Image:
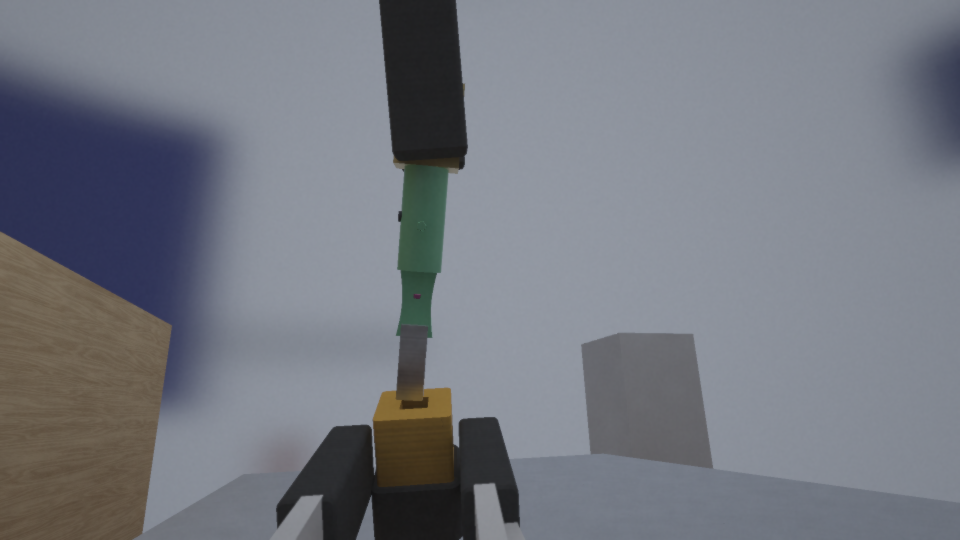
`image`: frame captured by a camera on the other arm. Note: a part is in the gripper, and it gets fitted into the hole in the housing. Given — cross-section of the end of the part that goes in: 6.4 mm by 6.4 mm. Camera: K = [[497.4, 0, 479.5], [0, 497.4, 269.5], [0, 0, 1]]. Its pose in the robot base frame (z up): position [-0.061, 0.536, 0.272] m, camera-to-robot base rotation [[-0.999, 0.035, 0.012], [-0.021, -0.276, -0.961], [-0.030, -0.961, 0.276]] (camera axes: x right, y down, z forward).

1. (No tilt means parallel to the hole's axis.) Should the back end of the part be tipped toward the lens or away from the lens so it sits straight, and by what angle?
Toward the lens, 5°
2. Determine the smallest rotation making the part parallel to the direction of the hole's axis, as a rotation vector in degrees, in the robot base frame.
[-6, 6, -3]
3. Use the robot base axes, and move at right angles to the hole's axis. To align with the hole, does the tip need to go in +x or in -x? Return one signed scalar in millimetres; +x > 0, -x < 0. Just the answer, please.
-1.1
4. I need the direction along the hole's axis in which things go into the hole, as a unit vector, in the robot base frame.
[0.00, -0.41, -0.91]
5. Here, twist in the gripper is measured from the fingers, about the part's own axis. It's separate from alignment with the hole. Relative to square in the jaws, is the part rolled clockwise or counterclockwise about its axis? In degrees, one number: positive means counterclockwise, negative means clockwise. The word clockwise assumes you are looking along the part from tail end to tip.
1
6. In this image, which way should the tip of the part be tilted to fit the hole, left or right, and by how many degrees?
Right, 7 degrees
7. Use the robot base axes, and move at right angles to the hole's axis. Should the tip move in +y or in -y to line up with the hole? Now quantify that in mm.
+y, 0.5 mm
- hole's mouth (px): (414, 403)
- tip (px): (409, 396)
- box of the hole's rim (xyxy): [399, 396, 428, 409]
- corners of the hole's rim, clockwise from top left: (401, 398), (428, 396), (427, 407), (399, 409)
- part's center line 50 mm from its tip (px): (424, 192)
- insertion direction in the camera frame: [0.04, 0.99, 0.14]
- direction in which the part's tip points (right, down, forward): [-0.08, 1.00, 0.03]
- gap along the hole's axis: 1.4 mm
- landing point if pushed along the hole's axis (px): (410, 402)
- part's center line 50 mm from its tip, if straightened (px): (397, 190)
